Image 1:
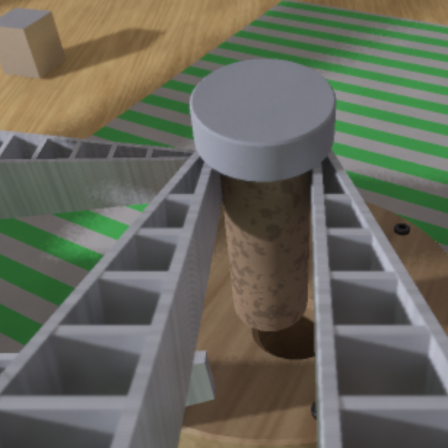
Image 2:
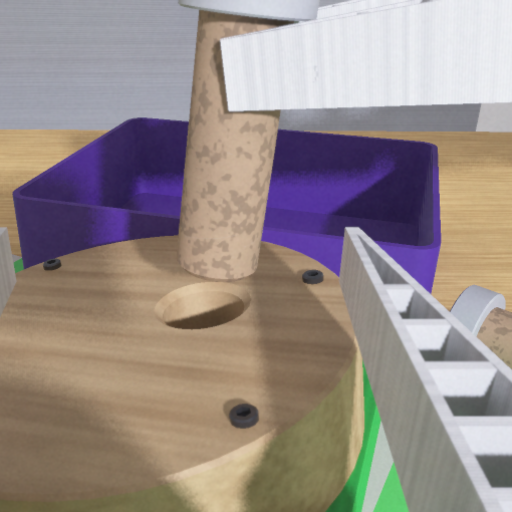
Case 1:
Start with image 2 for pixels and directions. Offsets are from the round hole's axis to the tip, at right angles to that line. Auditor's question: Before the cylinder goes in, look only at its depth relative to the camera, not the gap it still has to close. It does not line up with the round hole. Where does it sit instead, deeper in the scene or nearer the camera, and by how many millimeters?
Nearer the camera, 7 mm

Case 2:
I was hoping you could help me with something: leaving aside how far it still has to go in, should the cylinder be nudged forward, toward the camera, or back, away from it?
back

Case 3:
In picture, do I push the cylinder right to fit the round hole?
No

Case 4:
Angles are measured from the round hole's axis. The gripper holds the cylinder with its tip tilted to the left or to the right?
The tip is tilted to the left.

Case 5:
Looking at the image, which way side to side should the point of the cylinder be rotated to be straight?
Right
